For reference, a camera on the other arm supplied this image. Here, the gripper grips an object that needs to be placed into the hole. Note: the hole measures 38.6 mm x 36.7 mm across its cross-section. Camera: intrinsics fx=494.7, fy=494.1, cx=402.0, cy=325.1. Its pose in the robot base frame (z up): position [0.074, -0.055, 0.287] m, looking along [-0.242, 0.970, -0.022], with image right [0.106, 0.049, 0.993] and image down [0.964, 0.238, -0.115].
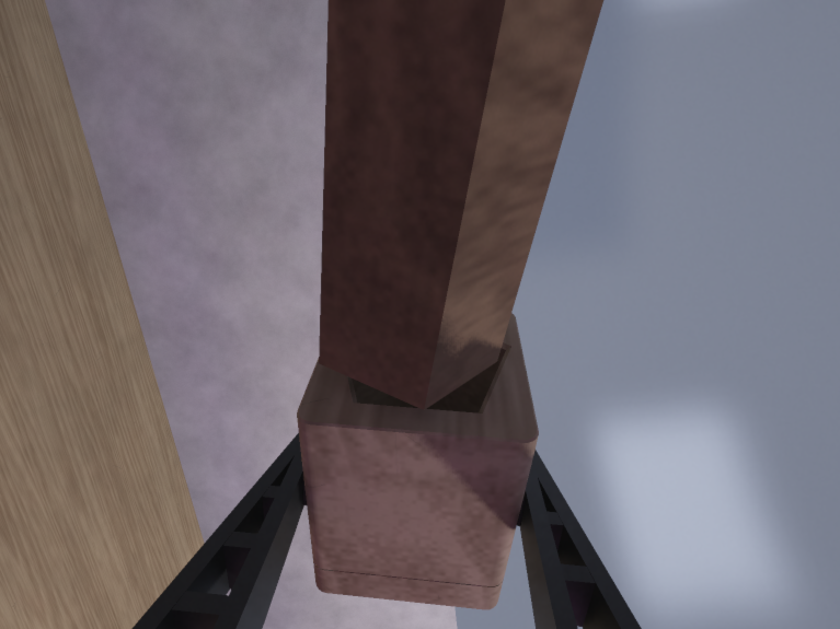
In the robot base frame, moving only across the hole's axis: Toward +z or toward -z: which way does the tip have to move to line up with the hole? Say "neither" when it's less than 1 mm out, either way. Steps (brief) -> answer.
Move to the right ≈ 3.7 mm, along [0.16, 0.03, 0.99]
Move further from the camera ≈ 4.6 mm, along [-0.71, 0.70, 0.09]
z: 3.7 × 0.99 + 4.6 × 0.09 = 4.1 mm
=> +z
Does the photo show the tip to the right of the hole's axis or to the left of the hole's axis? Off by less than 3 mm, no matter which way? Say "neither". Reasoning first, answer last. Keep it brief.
Tip at [405, 347], hole at [422, 356]
Gap along the axis ≈ 5.4 mm
Pushed straight in, it lands at [405, 367]
Its miss has a component of 16.6 px to the left
Scale that way ≈ 4.54 px/mm
Offset = 16.6 / 4.54 = 3.7 mm
=> left
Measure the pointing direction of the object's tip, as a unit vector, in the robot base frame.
[0.63, 0.74, -0.22]
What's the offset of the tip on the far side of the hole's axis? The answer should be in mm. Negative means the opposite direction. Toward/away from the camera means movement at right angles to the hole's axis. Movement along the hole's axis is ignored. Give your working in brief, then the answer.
Tip at [405, 347], hole at [422, 356]
Gap along the axis ≈ 5.4 mm
Pushed straight in, it lands at [405, 367]
Its miss has a component of 12.5 px nearer to the camera
Scale that way ≈ 2.7 px/mm
Offset = 12.5 / 2.7 = 4.6 mm
=> -4.6
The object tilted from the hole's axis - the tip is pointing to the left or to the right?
left
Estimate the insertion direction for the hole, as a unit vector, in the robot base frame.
[0.68, 0.72, -0.14]
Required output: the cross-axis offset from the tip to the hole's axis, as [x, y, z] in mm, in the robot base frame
[-2.7, 3.4, 4.0]
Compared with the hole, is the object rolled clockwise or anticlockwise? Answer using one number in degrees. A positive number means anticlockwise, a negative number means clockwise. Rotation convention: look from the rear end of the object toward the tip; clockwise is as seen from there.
-22
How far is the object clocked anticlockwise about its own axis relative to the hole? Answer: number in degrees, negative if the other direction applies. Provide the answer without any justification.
-22
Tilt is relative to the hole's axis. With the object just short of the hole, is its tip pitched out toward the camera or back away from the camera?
Back away from the camera
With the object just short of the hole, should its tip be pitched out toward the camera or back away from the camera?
Out toward the camera
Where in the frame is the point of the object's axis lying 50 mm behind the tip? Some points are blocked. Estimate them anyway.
[445, 90]
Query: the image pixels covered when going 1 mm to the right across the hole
4.5
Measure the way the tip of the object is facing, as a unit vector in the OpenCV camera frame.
[-0.12, 0.81, 0.57]
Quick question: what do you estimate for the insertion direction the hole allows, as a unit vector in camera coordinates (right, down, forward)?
[-0.03, 0.84, 0.53]
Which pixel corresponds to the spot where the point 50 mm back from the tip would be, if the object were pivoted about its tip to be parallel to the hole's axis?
[416, 85]
